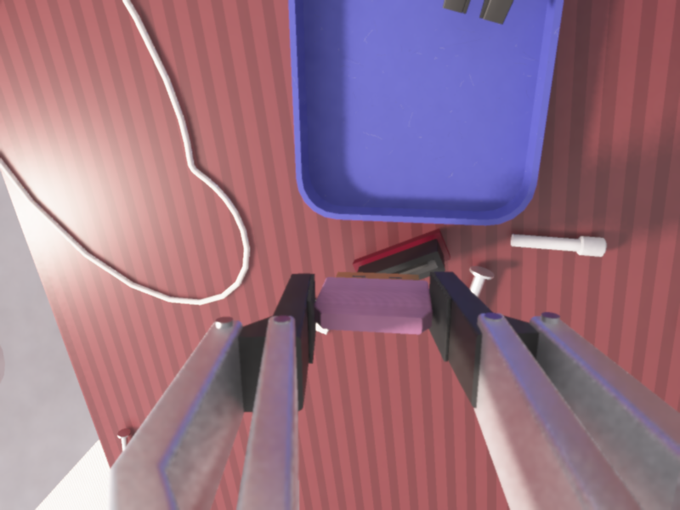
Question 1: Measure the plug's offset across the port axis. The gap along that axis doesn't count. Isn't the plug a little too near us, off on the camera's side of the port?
Yes
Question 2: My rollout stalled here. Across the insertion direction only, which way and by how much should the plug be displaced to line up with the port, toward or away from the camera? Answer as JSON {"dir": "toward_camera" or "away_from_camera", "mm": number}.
{"dir": "away_from_camera", "mm": 1.7}
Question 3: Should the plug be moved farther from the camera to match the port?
Yes
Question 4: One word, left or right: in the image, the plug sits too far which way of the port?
left
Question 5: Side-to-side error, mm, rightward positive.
-8.6 mm
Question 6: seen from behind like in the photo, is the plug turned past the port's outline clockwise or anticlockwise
clockwise
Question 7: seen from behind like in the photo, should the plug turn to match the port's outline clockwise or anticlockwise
anticlockwise
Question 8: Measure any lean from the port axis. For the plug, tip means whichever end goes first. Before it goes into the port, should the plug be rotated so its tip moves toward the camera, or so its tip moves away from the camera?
It should be rotated so its tip moves toward the camera.
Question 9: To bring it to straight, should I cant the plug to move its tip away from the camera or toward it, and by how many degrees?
Tip toward the camera, 4°
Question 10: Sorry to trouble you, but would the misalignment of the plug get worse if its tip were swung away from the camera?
Yes
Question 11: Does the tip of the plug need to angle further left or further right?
Further right
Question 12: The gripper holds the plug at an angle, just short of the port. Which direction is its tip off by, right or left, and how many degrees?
Left, 2 degrees
